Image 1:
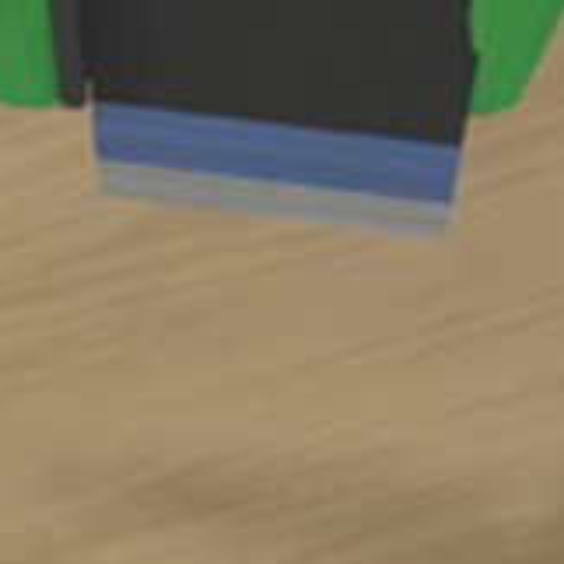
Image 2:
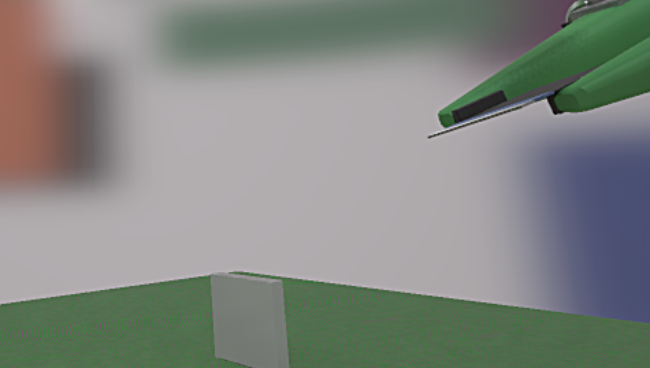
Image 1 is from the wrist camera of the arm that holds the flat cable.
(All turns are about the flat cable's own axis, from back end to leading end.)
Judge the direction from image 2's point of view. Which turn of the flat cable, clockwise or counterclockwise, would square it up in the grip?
Clockwise
